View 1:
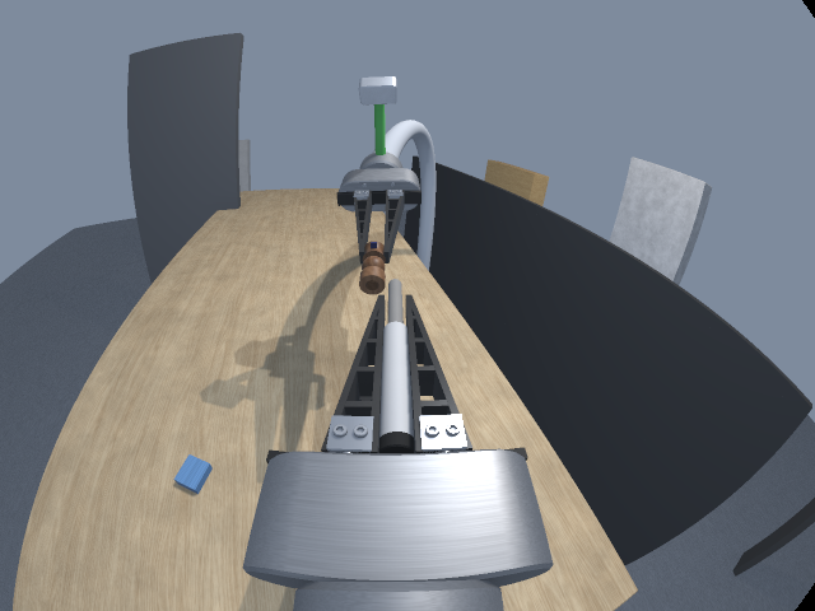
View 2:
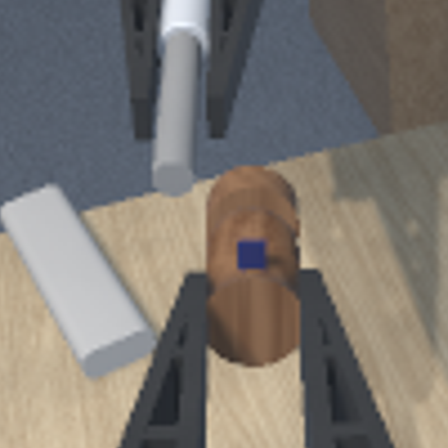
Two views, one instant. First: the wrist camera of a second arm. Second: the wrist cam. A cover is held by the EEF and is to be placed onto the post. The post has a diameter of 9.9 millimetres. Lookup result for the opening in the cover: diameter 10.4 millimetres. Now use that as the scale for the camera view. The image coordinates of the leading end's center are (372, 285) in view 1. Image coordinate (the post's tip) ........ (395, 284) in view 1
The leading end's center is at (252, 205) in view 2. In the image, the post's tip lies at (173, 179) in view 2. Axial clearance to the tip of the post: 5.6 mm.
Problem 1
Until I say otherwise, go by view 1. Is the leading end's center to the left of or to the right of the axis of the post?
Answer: left
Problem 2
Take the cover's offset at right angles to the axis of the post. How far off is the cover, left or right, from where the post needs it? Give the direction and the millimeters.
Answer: 17.4 mm left
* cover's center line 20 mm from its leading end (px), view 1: (373, 269)
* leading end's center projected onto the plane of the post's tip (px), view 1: (371, 288)
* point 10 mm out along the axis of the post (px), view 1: (394, 278)
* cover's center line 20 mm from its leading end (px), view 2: (252, 249)
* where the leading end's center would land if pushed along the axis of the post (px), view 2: (251, 190)
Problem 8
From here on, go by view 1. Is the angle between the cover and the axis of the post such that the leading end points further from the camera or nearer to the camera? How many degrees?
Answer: further, 12°
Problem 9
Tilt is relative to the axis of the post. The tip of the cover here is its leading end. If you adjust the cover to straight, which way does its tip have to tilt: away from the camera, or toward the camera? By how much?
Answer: Toward the camera, 12 degrees
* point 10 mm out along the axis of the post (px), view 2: (171, 207)
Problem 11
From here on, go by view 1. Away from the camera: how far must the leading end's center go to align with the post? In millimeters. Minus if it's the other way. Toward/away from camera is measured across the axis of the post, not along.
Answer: -4.8
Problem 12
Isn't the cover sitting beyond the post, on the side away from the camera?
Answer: Yes
